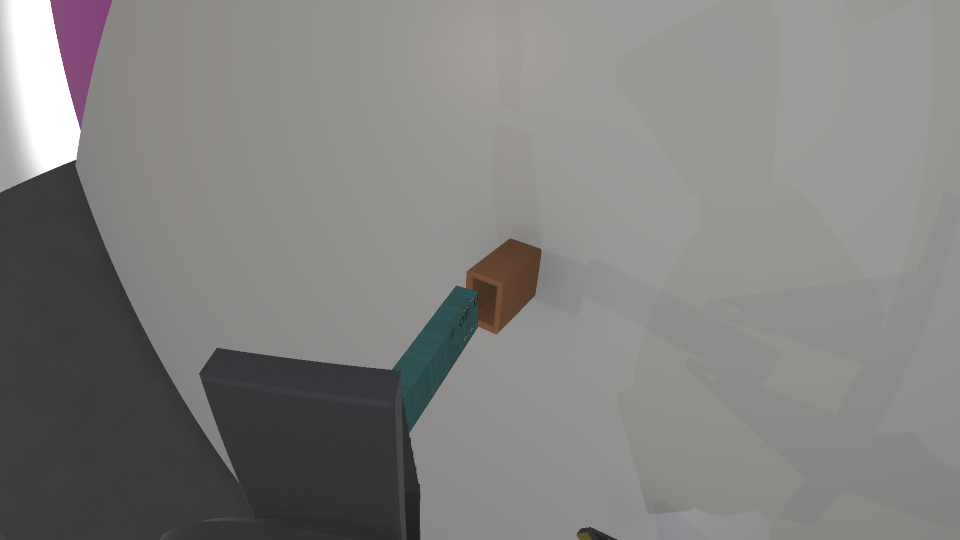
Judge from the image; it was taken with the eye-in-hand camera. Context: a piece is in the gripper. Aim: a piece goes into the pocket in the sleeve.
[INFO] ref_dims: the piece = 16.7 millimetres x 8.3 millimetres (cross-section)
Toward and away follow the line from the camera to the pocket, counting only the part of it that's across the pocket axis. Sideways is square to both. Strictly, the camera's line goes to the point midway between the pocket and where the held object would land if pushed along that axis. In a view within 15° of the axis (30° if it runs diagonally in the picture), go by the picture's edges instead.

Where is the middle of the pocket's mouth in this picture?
[482, 303]
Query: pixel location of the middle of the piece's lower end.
[468, 305]
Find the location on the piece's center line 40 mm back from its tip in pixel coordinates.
[413, 384]
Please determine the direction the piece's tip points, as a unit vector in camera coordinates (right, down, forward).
[0.40, -0.54, 0.74]
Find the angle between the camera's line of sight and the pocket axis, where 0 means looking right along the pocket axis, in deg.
45°
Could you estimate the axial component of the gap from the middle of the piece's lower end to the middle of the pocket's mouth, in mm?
13.2 mm
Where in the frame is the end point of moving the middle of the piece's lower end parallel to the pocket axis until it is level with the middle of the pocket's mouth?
[487, 288]
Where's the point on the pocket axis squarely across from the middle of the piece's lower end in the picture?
[462, 320]
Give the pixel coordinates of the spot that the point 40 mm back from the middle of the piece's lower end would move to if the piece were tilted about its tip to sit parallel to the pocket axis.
[395, 367]
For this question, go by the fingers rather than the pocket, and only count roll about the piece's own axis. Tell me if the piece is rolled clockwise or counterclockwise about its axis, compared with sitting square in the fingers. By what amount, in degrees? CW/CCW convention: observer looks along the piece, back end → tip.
Counterclockwise, 1°
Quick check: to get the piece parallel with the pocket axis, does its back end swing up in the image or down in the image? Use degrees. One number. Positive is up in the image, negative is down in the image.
+10
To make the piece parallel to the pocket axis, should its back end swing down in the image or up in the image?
Up
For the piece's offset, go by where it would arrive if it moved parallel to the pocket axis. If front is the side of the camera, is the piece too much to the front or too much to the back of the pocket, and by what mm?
Too much to the front, 7.4 mm.
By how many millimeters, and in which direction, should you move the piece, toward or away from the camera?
7.4 mm away from the camera
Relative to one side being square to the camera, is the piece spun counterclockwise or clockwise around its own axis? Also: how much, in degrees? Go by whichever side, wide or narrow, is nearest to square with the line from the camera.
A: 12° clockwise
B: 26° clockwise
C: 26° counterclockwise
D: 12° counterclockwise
C
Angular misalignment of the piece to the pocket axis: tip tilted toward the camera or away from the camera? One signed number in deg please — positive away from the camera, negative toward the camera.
+1
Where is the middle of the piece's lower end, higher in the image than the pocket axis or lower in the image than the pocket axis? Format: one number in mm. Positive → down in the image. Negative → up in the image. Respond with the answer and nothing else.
-2.8
